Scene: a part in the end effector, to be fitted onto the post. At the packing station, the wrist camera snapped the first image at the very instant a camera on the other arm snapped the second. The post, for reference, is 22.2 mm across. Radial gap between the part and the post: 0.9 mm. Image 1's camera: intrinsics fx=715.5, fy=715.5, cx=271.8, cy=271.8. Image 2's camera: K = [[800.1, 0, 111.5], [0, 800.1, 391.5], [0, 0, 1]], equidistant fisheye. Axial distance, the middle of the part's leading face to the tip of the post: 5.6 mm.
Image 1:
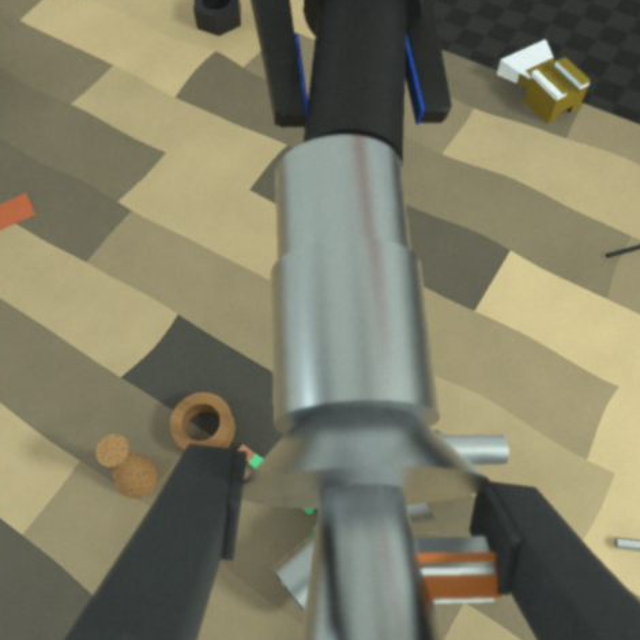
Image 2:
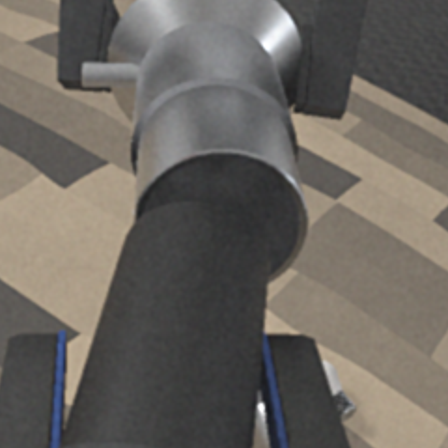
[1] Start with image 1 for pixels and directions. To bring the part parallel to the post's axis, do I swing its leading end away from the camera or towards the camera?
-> Away

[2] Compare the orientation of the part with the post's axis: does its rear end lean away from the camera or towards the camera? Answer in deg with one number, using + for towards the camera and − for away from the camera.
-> -3

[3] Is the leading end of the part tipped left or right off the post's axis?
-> Left

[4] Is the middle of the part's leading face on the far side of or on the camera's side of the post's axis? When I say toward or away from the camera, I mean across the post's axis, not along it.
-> Camera's side

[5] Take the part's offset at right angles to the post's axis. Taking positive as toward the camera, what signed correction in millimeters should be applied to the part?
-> -3.5 mm
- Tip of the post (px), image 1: [351, 162]
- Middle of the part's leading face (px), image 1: [337, 172]
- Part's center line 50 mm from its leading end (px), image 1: [354, 401]
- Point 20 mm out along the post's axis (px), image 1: [345, 239]
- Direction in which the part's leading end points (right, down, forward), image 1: [-0.02, -0.90, 0.44]
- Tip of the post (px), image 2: [194, 264]
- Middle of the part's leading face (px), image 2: [221, 228]
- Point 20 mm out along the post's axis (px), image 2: [208, 193]
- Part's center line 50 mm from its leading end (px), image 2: [208, 95]
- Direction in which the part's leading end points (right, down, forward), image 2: [-0.06, 0.70, -0.71]
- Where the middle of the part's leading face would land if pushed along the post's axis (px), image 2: [217, 249]
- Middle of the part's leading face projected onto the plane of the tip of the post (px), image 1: [339, 151]

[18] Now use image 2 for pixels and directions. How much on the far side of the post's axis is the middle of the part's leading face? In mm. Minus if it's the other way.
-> -3.5

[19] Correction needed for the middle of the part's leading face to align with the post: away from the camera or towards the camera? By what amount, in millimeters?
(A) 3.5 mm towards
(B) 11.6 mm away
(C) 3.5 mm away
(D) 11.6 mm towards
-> C
